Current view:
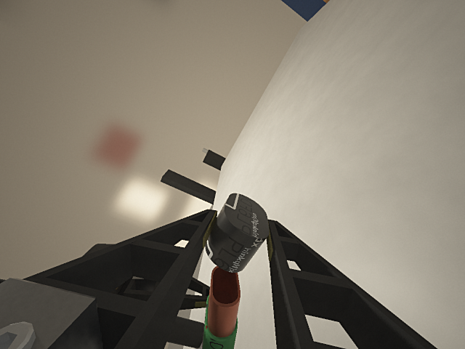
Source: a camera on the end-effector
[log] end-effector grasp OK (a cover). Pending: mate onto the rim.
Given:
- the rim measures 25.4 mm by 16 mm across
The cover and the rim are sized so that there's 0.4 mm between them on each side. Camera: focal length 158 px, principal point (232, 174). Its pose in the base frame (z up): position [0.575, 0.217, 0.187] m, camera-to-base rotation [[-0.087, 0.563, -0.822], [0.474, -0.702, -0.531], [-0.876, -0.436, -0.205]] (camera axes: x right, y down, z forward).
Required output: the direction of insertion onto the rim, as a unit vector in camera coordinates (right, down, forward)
[-0.12, 0.96, 0.27]
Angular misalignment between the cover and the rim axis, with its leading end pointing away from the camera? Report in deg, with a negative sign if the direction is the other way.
3
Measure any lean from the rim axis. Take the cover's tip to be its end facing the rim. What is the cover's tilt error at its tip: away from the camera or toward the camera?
The tip is off by 3° away from the camera.
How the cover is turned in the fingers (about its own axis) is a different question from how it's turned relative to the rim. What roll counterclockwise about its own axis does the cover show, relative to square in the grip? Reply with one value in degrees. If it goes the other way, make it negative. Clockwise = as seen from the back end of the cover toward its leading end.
0
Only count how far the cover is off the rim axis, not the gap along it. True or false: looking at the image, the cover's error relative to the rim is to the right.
False
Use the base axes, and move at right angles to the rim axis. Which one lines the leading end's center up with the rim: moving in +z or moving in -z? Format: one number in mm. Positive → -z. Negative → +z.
1.9
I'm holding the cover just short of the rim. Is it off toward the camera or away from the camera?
It's off toward the camera.
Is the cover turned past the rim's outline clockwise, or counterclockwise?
clockwise
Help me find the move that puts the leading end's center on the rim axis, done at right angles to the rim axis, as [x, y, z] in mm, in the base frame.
[-4.5, -0.9, -1.9]
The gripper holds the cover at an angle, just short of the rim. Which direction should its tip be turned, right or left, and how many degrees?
Right, 21 degrees
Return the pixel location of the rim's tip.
(225, 282)
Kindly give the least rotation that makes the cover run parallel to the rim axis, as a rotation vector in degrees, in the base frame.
[19, 5, 6]
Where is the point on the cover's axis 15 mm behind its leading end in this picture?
(242, 219)
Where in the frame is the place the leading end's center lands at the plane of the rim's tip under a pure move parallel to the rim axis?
(221, 290)
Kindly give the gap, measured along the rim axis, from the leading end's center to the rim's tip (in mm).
30.5 mm
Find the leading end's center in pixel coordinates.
(228, 242)
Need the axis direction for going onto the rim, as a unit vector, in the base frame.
[0.33, -0.87, -0.37]
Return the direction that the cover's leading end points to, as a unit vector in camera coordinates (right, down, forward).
[-0.45, 0.83, 0.31]
